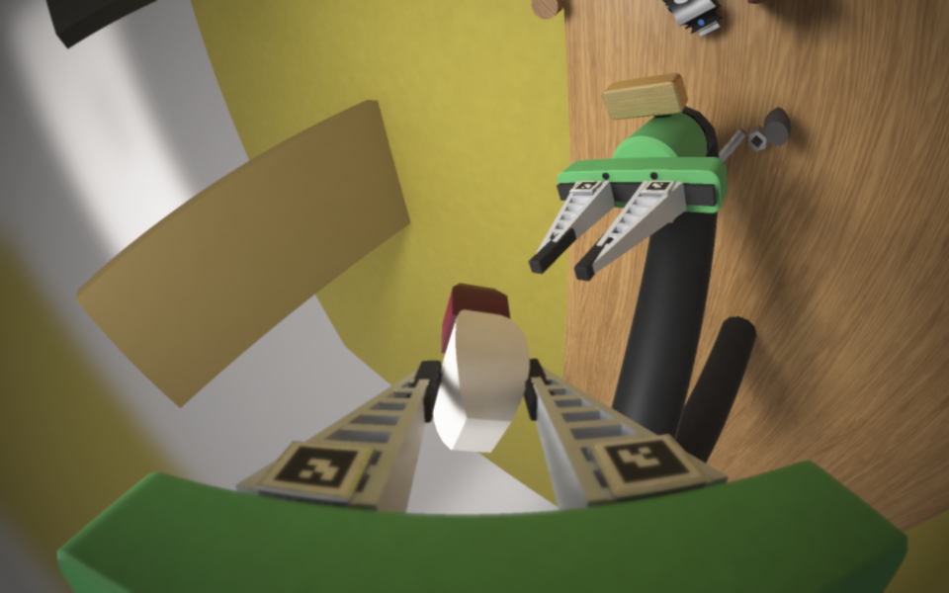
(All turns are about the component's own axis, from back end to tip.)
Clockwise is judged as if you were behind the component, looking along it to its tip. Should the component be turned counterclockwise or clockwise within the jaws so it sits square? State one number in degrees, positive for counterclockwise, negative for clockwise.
15.1

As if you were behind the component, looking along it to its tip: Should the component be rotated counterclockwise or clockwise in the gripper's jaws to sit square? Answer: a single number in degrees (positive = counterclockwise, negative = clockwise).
15.1
